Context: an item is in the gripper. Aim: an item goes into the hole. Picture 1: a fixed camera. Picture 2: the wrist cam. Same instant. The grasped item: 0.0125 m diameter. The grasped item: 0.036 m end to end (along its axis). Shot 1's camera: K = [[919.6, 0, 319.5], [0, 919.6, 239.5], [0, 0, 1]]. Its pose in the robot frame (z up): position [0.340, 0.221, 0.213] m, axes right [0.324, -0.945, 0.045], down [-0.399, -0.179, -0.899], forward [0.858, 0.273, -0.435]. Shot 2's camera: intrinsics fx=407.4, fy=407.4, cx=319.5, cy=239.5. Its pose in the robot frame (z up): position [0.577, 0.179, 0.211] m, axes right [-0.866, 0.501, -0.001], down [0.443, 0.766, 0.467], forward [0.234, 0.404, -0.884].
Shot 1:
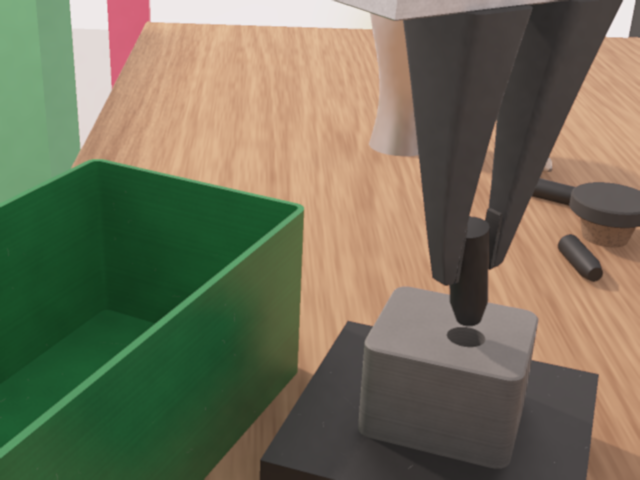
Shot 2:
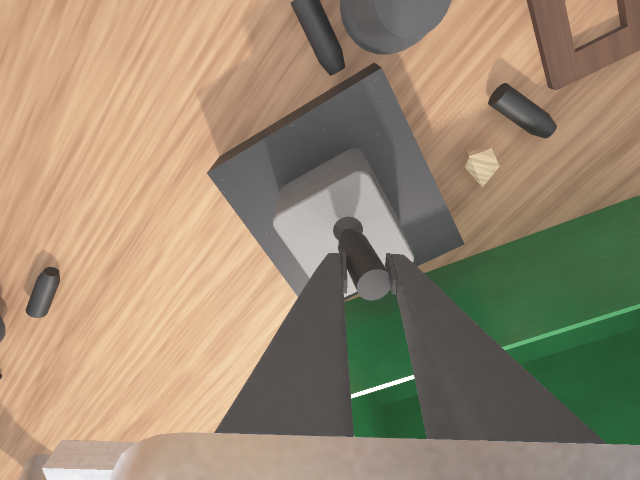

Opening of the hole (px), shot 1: x=466, y=336
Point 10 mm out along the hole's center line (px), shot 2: x=349, y=241
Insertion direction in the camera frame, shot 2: [0.00, -0.47, 0.88]
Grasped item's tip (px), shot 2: x=348, y=237
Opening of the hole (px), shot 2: x=348, y=230
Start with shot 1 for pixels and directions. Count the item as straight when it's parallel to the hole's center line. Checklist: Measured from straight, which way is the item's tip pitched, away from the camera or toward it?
The tip is pitched 9° away from the camera.
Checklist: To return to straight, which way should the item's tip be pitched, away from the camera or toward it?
The tip should be pitched 9° toward the camera.
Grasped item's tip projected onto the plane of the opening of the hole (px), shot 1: x=466, y=336
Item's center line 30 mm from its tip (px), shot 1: x=468, y=242
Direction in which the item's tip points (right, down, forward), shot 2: [-0.18, -0.45, 0.87]
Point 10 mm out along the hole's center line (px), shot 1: x=469, y=310
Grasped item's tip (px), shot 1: x=468, y=318
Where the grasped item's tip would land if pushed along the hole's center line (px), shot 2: x=347, y=230
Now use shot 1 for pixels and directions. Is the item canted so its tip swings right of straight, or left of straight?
Right
